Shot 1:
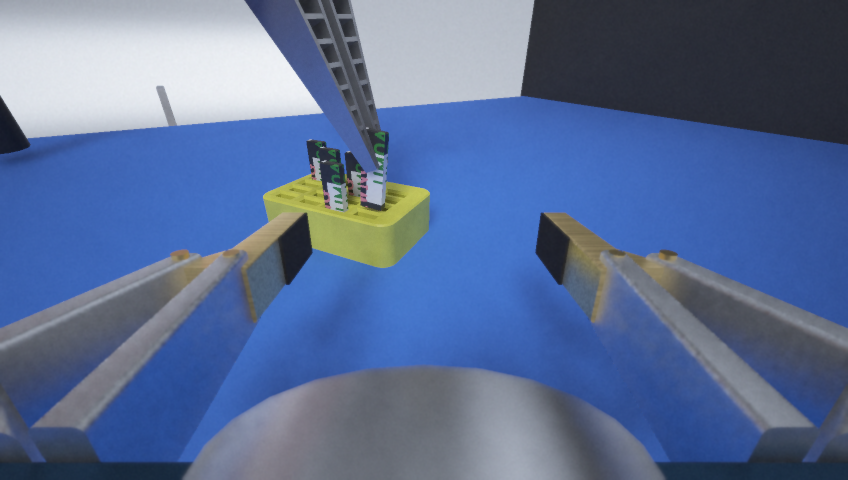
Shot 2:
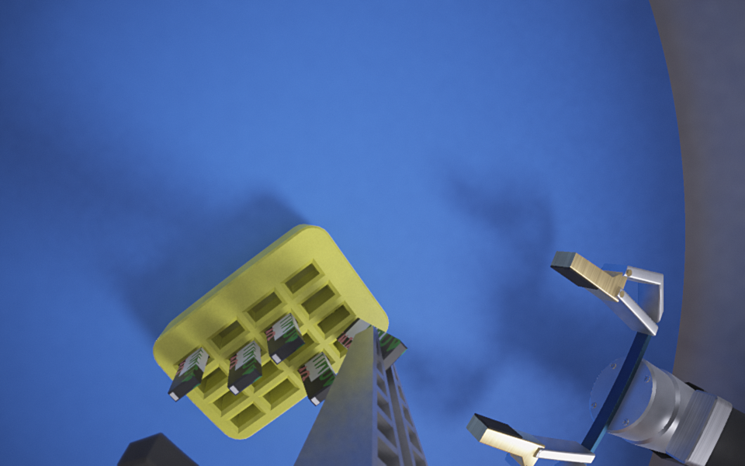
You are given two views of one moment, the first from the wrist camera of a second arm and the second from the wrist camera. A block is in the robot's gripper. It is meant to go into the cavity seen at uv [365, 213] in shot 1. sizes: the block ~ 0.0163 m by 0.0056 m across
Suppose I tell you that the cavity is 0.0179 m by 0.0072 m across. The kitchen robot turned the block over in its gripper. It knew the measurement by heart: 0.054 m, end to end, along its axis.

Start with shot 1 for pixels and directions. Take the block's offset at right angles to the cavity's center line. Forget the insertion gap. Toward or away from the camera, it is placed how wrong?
Too far away from the camera

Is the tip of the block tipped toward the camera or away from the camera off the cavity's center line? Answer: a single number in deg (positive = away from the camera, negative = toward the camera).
2

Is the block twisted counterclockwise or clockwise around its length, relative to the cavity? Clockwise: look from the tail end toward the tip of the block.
counterclockwise

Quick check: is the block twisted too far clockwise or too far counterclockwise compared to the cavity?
counterclockwise

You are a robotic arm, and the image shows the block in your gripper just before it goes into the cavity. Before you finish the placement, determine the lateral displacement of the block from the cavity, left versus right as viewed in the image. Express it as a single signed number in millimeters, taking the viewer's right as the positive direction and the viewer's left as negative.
+5 mm

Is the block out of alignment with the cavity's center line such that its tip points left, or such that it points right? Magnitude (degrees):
left, 5°

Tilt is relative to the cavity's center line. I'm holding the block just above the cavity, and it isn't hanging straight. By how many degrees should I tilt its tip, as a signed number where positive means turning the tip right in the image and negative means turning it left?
5°

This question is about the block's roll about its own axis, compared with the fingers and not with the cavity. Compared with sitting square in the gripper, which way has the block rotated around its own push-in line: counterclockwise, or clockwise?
It has rotated counterclockwise, by 5 degrees.

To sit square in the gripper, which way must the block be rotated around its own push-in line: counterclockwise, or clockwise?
It must be rotated clockwise, by 5 degrees.

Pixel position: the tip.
(372, 207)

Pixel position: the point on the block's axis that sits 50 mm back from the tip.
(375, 136)

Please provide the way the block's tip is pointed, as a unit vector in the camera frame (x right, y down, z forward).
[-0.11, 0.86, 0.50]

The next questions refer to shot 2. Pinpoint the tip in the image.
(349, 331)

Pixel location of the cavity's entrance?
(349, 339)

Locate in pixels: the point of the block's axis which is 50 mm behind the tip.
(387, 356)

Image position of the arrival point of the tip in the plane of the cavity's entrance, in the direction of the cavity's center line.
(348, 329)

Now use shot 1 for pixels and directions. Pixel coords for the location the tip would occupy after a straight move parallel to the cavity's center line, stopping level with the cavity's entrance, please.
(372, 211)

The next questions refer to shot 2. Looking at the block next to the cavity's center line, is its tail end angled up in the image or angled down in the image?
up

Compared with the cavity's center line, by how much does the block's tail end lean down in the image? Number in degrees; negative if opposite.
-5
